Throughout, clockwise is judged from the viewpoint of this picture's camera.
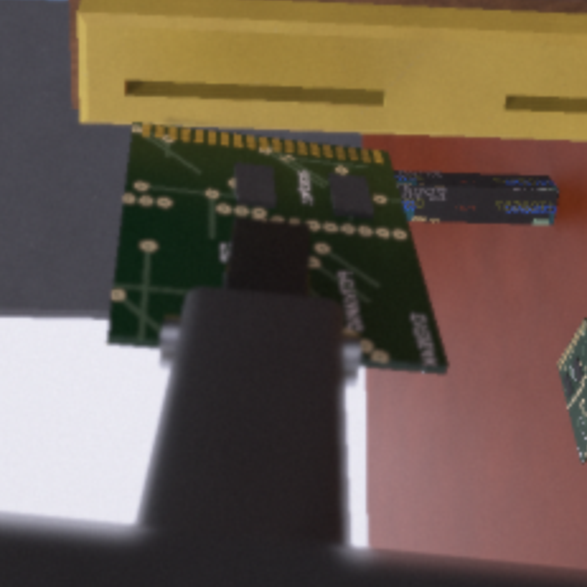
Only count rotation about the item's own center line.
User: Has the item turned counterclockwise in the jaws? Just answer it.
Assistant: no
